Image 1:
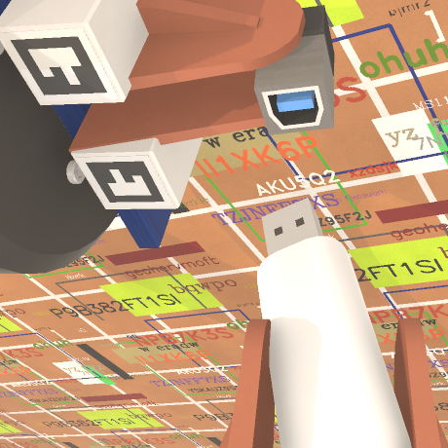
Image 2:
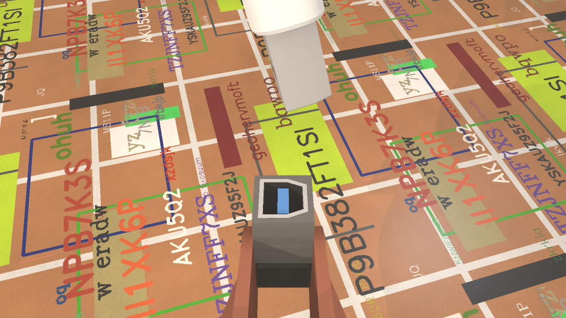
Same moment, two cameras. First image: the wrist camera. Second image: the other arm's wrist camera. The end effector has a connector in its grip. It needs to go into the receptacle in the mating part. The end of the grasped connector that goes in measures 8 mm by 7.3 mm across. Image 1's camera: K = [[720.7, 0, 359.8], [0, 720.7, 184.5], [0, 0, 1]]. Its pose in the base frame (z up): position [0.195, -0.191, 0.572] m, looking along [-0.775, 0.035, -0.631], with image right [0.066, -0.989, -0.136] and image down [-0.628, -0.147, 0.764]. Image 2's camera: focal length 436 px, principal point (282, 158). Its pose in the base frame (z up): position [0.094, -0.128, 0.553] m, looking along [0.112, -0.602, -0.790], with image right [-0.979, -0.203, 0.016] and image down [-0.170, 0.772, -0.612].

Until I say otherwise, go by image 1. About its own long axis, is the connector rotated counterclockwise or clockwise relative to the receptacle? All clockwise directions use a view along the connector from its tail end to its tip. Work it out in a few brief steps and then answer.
Across its tip, its midline runs from (270, 233) to (316, 213)
Matched to the receptacle, that would run from (269, 229) to (317, 217)
So it's rolled about 10° counterclockwise
Answer: counterclockwise
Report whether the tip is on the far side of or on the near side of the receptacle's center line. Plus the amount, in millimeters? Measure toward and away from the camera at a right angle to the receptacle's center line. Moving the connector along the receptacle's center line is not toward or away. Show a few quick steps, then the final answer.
Image 1: tip at (293, 223), receptacle at (295, 108)
Image 2: tip at (305, 96), receptacle at (283, 197)
Let g be the gap along the axis, d the offset away from image 1's camera, and s the offset to the right in image 1
s ≈ 0.7 mm
In image 1 it looks 18.4 mm out along the axis: 0.67 g + 0.74 d = 18.4
In image 2 it looks 3.5 mm across the axis (right is positive): 0.97 d + 0.24 s = 3.5
Solving: g = 23.7 mm, d = 3.4 mm
Answer: far side, 3.4 mm
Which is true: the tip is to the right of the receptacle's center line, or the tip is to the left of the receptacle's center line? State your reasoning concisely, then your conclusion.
Tip at (293, 223), receptacle at (295, 108)
Gap along the axis ≈ 23.5 mm
Pushed straight in, it lands at (298, 122)
Its miss has a component of 4.0 px right
Scale that way ≈ 5.55 px/mm
Offset = 4.0 / 5.55 = 0.7 mm
Answer: right
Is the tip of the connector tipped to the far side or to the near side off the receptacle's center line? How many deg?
far side, 18 degrees
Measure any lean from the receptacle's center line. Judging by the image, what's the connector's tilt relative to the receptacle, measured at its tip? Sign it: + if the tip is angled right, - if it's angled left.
-9°
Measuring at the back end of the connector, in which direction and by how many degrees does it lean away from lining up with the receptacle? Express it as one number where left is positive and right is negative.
-9°
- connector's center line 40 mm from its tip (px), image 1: (339, 417)
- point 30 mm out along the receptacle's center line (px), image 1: (287, 242)
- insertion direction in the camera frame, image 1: [-0.02, -0.74, 0.67]
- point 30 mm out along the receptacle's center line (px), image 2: (282, 59)
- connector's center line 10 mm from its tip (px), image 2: (289, 34)
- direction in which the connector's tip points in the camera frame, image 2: [0.25, 0.84, 0.48]
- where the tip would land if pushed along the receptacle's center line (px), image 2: (301, 198)
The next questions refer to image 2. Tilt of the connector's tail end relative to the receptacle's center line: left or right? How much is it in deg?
left, 15 degrees
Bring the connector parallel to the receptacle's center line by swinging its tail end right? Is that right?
yes
